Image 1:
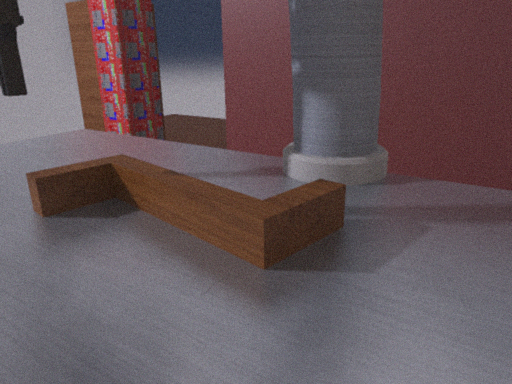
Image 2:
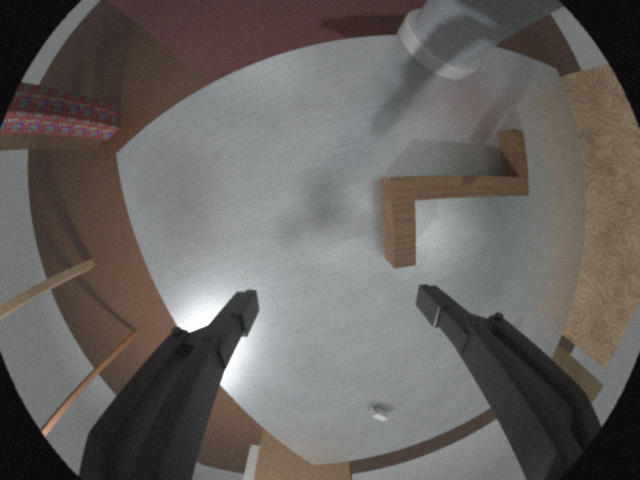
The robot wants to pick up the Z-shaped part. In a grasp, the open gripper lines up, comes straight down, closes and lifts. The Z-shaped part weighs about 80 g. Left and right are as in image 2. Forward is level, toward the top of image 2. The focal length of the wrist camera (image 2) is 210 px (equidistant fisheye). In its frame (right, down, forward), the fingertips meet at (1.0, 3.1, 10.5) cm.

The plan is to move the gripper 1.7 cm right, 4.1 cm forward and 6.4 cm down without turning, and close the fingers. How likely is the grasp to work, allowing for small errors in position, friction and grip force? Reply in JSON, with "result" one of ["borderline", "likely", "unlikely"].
{"result": "borderline"}

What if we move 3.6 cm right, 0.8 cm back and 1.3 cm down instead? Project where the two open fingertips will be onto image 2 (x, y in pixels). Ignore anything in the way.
(325, 302) and (451, 291)

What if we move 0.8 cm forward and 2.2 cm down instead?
(266, 270) and (404, 267)

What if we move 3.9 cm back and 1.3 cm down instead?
(271, 340) and (397, 335)

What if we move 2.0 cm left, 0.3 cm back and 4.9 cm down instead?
(250, 270) and (364, 269)
